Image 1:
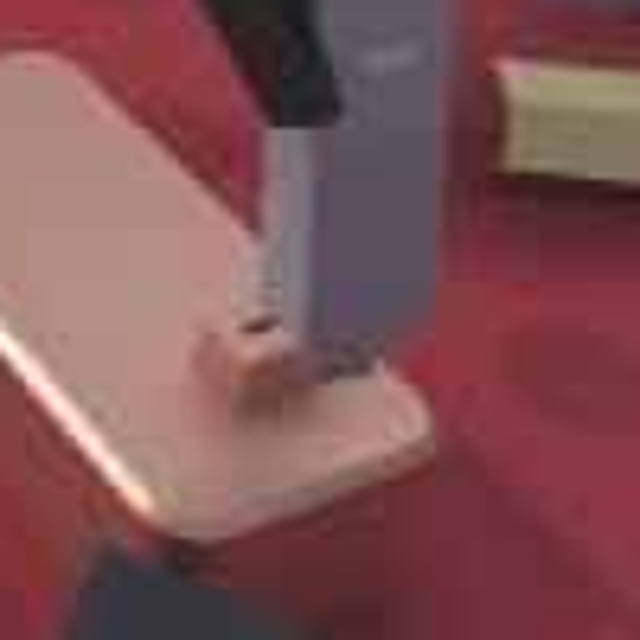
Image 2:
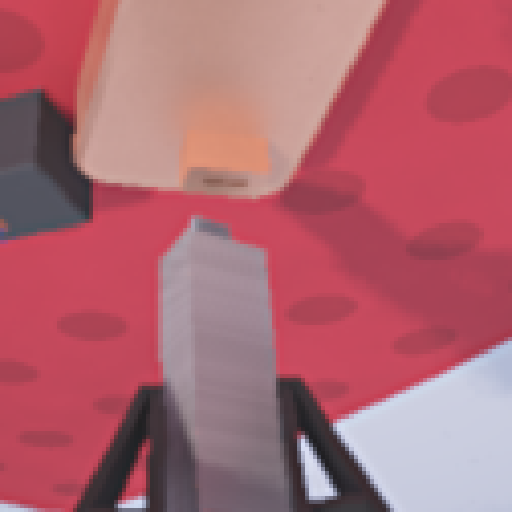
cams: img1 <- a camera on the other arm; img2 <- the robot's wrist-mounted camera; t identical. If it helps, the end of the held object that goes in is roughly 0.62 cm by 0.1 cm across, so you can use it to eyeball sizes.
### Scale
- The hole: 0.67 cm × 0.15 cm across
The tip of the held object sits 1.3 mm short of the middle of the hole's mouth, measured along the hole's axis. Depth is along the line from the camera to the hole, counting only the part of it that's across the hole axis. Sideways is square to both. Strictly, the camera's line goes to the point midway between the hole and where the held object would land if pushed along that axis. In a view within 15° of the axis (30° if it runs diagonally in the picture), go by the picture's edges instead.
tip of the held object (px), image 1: [342, 377]
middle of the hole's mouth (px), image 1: [271, 322]
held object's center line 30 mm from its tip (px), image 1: [357, 91]
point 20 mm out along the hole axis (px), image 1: [302, 151]
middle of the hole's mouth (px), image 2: [224, 182]
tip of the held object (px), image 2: [210, 222]
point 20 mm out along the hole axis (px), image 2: [232, 301]
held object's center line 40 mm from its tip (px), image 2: [223, 452]
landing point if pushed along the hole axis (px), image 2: [210, 215]
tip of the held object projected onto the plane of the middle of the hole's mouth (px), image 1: [339, 388]
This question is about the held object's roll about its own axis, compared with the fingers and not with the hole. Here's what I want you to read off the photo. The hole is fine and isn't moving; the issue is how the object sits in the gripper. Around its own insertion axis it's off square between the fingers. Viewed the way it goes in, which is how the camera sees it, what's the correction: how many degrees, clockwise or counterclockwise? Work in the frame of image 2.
31 degrees counterclockwise
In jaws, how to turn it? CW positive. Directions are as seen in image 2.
-31°
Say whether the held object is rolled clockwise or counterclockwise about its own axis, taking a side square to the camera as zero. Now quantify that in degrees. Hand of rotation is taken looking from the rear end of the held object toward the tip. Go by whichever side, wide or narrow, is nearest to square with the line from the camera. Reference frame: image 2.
Hard to tell from this view: probably between 56° clockwise and 13° clockwise. A closer look or another angle would help.
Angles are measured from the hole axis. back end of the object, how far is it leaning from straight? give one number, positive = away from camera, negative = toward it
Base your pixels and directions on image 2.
-7°
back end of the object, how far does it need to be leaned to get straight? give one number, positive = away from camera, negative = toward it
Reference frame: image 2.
+7°
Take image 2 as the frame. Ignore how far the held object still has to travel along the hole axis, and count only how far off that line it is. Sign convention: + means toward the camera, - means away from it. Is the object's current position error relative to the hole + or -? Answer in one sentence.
The error is -.
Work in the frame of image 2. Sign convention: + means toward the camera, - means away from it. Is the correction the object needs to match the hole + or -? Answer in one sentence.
The correction is +.
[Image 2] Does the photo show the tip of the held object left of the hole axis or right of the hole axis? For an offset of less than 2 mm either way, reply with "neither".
left
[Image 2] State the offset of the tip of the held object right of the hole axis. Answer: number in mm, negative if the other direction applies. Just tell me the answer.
-2.5
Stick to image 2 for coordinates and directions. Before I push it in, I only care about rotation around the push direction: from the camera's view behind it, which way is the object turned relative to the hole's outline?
Clockwise
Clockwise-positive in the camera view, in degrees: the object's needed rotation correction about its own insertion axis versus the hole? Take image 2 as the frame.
-15°
